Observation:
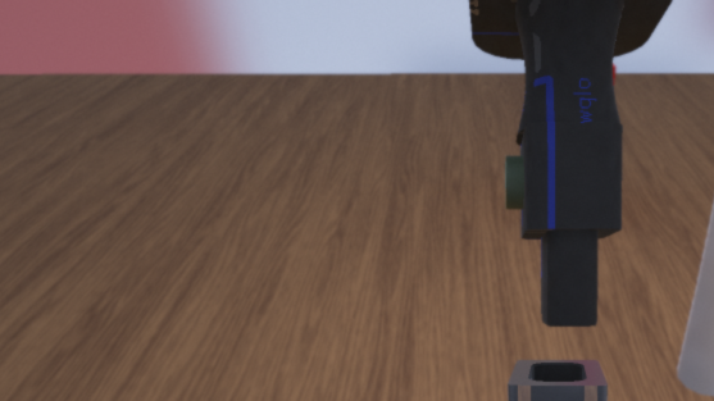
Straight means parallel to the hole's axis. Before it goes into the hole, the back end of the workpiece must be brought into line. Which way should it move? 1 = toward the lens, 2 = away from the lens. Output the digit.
1
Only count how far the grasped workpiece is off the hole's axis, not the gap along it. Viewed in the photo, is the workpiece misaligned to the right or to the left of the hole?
Right
